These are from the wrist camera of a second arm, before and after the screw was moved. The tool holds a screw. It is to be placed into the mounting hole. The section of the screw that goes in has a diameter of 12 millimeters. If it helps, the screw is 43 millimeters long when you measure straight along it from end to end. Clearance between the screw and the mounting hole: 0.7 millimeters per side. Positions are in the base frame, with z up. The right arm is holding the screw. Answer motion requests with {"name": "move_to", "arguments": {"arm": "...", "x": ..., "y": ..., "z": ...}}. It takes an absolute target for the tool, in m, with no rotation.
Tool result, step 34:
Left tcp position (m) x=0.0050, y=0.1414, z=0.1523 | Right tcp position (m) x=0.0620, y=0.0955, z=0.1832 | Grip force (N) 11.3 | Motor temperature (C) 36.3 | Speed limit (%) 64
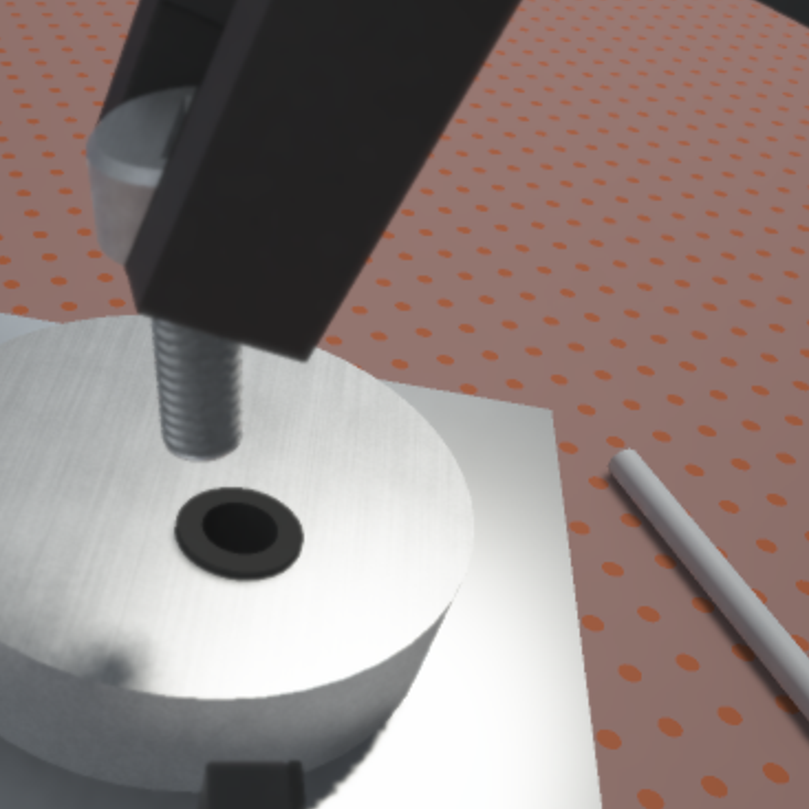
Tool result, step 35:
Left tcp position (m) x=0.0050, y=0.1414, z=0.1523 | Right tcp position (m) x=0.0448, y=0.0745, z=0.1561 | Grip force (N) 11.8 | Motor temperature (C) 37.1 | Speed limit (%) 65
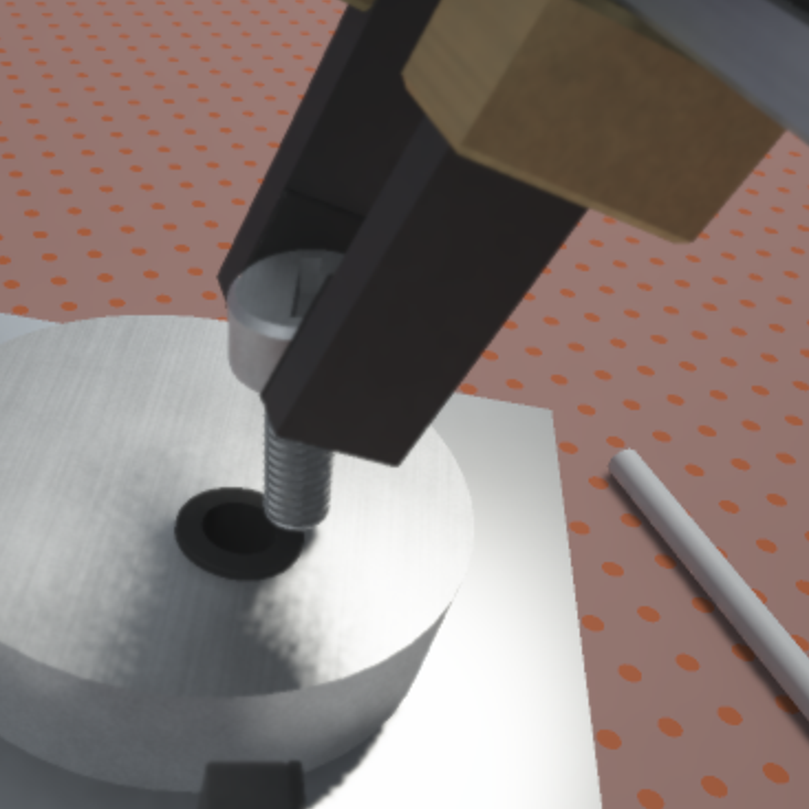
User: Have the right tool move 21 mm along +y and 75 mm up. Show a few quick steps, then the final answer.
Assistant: Now at x=0.0448, y=0.0745, z=0.1561
Move by x=0.0000, y=0.0210, z=0.0750
x: 0.0448 + 0.0000 = 0.0448
y: 0.0745 + 0.0210 = 0.0955
z: 0.1561 + 0.0750 = 0.2311
Answer: {"name": "move_to", "arguments": {"arm": "right", "x": 0.0448, "y": 0.0955, "z": 0.2311}}
